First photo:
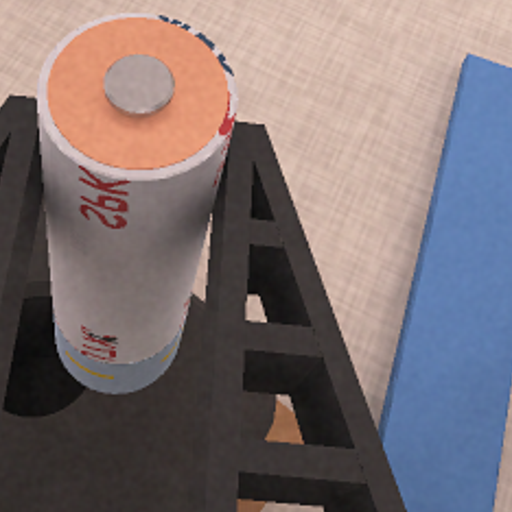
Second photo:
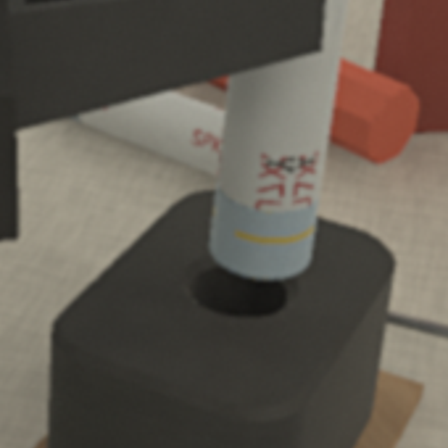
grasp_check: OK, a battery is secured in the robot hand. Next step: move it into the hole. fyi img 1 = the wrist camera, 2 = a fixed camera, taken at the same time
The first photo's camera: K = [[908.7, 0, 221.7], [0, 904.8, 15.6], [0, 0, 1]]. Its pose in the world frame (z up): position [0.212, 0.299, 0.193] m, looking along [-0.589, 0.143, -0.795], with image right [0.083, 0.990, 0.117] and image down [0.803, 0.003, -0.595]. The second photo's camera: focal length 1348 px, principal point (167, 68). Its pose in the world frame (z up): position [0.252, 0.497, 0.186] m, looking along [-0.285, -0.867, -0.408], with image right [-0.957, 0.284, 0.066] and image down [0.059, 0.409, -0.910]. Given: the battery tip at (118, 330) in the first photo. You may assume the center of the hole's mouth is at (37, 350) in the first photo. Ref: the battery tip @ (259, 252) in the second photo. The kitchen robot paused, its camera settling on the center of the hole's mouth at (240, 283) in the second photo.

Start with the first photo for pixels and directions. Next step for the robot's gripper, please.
Shift the battery 12.4 mm to the left and 2.6 mm away from the viewer. Then slide it straight in.
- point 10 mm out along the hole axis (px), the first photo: (34, 331)
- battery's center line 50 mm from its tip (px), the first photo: (132, 167)
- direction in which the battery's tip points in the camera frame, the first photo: [-0.12, 0.61, 0.78]
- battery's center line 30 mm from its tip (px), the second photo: (279, 103)
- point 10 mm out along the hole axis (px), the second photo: (244, 239)
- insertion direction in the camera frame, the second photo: [-0.07, 0.91, 0.41]
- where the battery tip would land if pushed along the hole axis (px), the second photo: (252, 321)
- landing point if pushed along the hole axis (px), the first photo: (116, 359)

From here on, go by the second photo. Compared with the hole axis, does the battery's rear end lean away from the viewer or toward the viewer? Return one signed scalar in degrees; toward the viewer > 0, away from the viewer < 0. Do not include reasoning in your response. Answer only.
0
